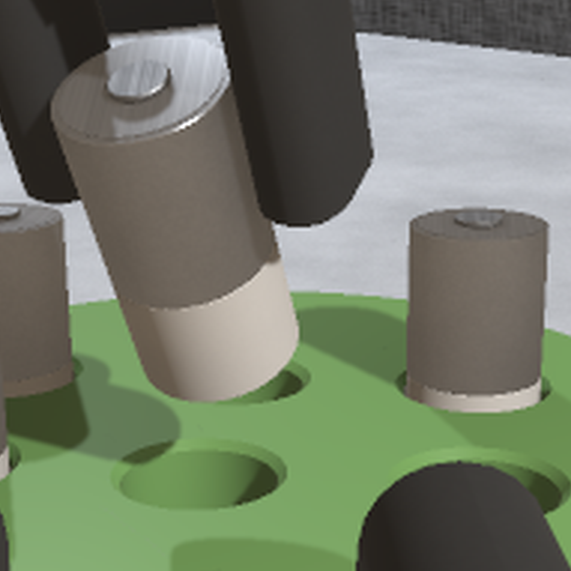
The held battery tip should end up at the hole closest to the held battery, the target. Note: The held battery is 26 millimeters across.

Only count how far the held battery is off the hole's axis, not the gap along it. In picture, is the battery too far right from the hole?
Yes

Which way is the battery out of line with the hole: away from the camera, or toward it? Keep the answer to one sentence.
It is out of line toward the camera.

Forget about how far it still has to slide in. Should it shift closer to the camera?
No

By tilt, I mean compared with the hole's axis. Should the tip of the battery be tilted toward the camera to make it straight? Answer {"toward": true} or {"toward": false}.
{"toward": true}

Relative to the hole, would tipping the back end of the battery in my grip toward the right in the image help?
Yes

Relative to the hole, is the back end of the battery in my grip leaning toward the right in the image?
No

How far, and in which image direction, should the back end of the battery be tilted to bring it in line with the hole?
12° to the right
